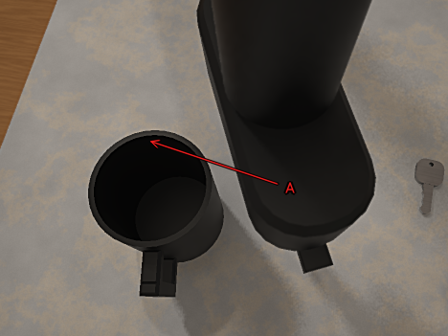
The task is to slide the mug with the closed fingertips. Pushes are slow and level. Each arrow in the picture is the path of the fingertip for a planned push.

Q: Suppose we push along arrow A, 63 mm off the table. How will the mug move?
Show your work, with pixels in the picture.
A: The push goes from [277, 183] to [151, 141].
In the picture, it goes mostly left.
The center of mass is at [168, 214]. Projected to the push's height, it's at [156, 202].
The push's line passes above the center of mass.
Pushing left, above the center of mass, turns it counterclockwise.
Answer: It slides, and turns counterclockwise by about 35° (seen from above).
